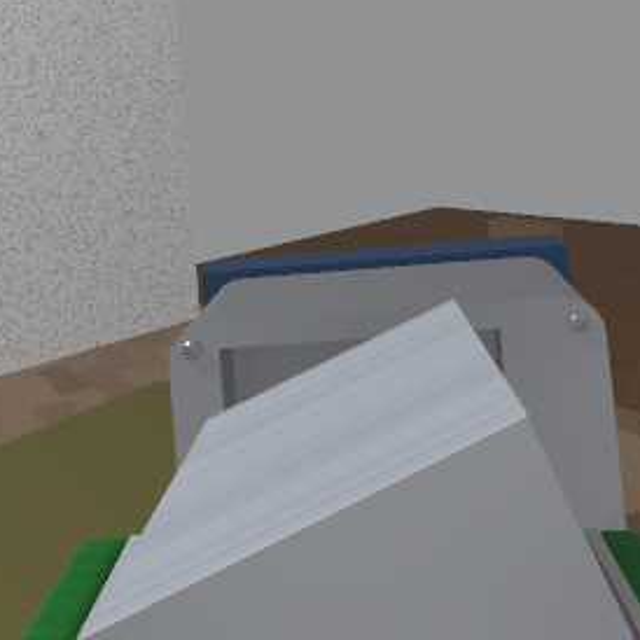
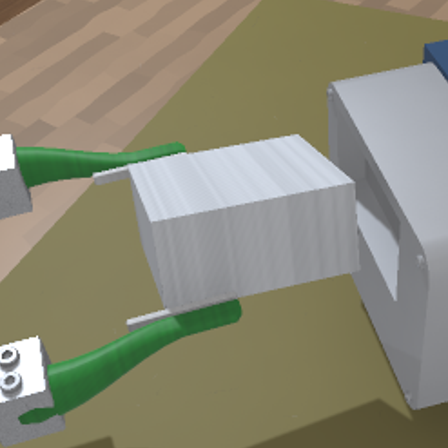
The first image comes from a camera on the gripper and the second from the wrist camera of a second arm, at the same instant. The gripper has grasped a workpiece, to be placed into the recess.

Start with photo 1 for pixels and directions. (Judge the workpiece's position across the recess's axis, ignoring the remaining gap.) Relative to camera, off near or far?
Near
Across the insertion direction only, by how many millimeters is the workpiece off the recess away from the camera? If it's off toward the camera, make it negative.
-5.5 mm
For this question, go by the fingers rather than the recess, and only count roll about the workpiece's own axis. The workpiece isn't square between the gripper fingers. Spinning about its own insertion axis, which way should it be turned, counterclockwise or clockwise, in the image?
clockwise
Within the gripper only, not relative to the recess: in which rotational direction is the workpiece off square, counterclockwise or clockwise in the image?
Counterclockwise
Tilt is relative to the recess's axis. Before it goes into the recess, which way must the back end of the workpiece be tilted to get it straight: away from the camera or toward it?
The back end must be tilted 5° away from the camera.
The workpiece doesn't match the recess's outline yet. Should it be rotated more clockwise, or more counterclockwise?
It should be rotated more clockwise.
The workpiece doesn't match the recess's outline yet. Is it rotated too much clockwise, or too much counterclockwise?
It's rotated too much counterclockwise.
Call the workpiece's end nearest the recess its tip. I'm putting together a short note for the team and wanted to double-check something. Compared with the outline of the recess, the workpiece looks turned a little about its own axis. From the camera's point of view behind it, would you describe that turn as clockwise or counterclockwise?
Counterclockwise
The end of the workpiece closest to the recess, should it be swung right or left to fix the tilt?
It should be swung right.
